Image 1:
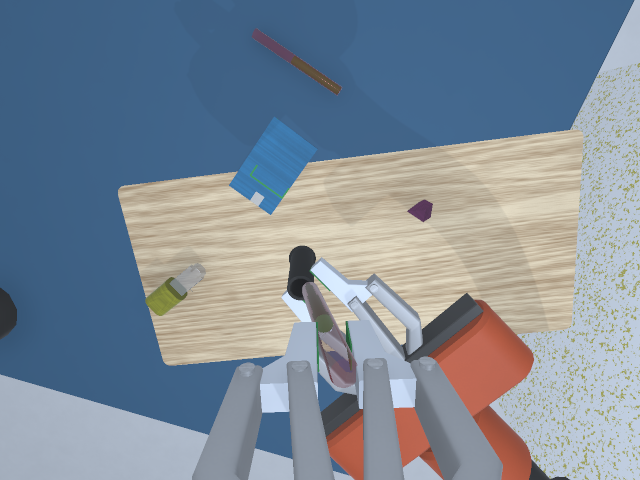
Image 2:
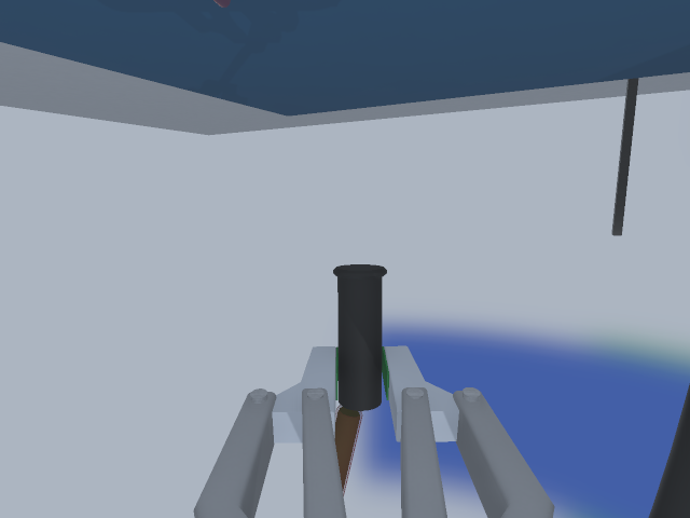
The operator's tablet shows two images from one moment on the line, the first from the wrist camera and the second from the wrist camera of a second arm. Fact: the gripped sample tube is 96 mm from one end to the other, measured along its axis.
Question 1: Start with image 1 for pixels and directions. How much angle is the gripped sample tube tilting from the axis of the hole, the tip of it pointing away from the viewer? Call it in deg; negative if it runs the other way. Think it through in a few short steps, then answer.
Tip at (309, 289)
50 mm back along its center line: (322, 320)
If it were straight, that would be at (309, 341)
The difference has a component of 19.7 px toward the viewer
At about 2.07 px/mm, that's 19.7 / 2.07 = 9.5 mm
Its tail end leans asin(9.5 / 50) = 11° that way, so its tip points away from the viewer
=> 11

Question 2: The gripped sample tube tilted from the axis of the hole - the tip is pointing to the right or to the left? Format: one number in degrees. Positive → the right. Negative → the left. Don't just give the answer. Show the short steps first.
Tip at (309, 289)
50 mm back along its center line: (322, 320)
If it were straight, that would be at (309, 341)
The difference has a component of 12.2 px to the right
At about 2.37 px/mm, that's 12.2 / 2.37 = 5.1 mm
Its tail end leans asin(5.1 / 50) = 6° that way, so its tip points to the left
=> -6

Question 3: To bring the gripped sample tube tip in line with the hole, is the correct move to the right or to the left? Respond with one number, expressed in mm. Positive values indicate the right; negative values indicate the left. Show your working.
Tip at (309, 289), hole at (300, 288)
Gap along the axis ≈ 1.5 mm
Pushed straight in, it lands at (309, 288)
Its miss has a component of 9.3 px to the right
Scale that way ≈ 1.8 px/mm
Offset = 9.3 / 1.8 = 5.2 mm
=> -5.2

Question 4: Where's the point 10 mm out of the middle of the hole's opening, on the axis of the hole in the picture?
(300, 296)

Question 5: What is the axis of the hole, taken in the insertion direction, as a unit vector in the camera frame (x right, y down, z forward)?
[-0.02, -0.32, 0.95]

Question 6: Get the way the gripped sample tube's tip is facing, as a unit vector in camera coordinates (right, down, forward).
[-0.13, -0.13, 0.98]

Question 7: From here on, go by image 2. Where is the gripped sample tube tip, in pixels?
(350, 409)

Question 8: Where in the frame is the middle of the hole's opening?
(360, 400)

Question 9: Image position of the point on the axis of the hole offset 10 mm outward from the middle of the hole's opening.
(360, 427)

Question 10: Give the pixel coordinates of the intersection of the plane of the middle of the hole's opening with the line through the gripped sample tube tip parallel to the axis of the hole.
(350, 405)

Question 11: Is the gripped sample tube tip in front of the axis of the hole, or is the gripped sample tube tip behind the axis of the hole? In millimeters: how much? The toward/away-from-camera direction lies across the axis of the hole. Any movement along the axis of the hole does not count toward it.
In front, 3.8 mm

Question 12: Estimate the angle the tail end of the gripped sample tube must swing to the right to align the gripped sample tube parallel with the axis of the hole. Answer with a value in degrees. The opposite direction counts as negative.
12
